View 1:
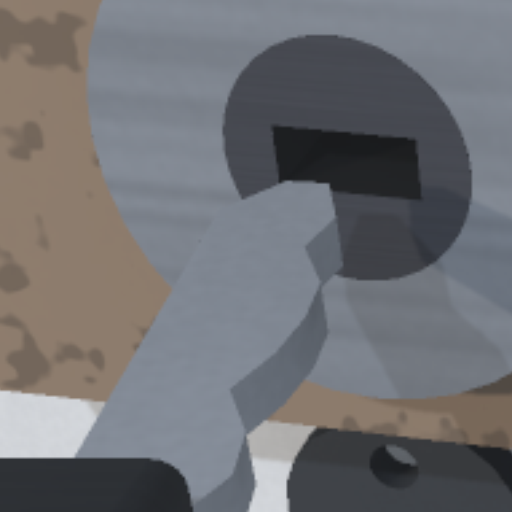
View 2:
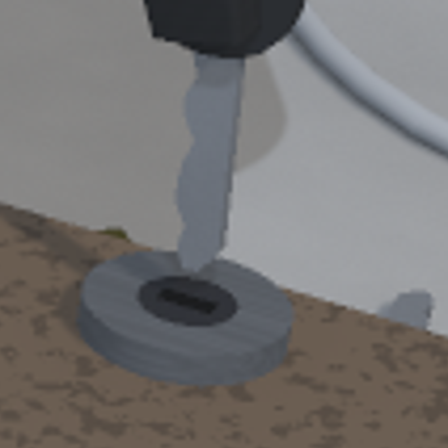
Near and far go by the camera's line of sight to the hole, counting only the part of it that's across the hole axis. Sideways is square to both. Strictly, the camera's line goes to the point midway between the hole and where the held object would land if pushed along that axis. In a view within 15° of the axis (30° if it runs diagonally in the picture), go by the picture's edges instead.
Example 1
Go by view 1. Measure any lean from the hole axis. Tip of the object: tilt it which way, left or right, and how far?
5.1° to the right
